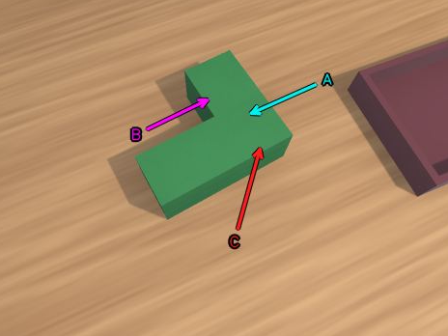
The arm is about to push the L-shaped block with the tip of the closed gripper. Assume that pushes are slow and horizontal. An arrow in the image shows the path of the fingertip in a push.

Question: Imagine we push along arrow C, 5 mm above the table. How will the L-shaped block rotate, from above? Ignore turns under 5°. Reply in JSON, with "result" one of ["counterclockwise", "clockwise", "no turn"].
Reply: {"result": "counterclockwise"}
